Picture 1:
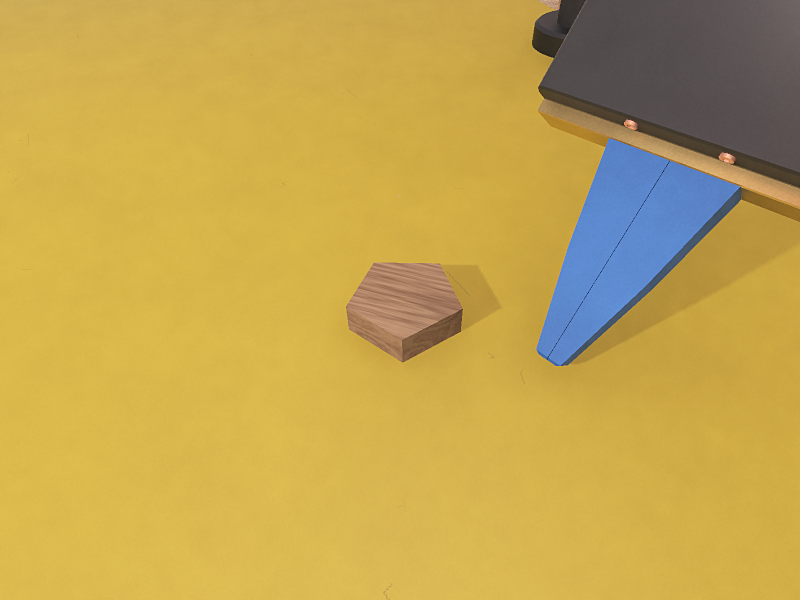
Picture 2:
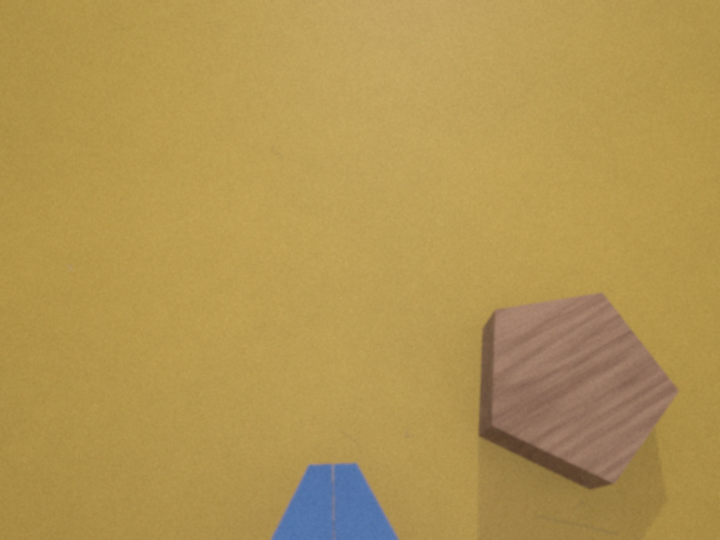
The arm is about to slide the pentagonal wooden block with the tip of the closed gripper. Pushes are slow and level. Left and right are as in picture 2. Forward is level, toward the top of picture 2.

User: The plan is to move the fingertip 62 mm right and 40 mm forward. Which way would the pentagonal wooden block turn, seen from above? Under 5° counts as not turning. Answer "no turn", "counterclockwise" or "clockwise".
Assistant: clockwise

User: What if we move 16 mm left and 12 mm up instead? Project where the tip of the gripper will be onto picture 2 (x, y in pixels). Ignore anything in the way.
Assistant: [264, 471]
